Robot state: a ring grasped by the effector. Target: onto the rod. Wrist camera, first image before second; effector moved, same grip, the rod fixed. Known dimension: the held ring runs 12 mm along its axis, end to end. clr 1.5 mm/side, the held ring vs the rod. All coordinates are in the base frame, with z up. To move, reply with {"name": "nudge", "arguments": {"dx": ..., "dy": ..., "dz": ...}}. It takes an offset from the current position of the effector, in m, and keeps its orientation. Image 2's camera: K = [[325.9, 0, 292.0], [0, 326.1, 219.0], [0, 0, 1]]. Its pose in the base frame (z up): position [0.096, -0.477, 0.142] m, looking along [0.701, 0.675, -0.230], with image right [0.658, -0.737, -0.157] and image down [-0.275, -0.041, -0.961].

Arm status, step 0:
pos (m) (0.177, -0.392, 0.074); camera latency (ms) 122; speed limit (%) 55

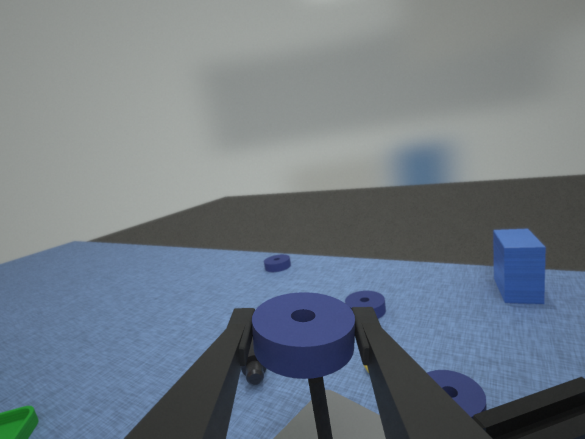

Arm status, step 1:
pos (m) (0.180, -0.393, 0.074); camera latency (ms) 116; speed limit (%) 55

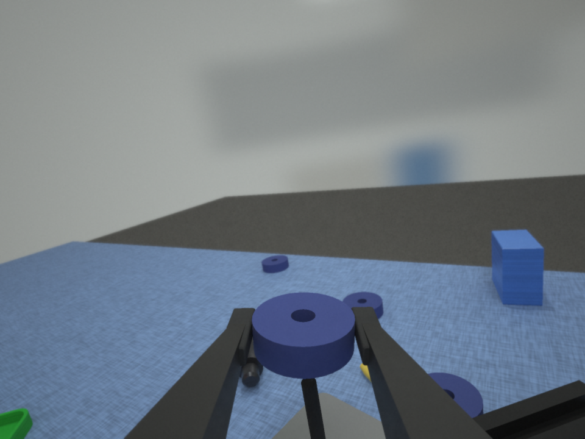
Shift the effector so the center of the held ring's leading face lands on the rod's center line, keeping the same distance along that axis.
{"name": "nudge", "arguments": {"dx": 0.001, "dy": 0.002, "dz": 0.000}}

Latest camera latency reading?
116 ms

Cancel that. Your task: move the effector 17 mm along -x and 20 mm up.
{"name": "nudge", "arguments": {"dx": -0.017, "dy": 0.000, "dz": 0.020}}

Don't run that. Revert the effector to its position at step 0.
{"name": "nudge", "arguments": {"dx": -0.003, "dy": 0.001, "dz": 0.000}}
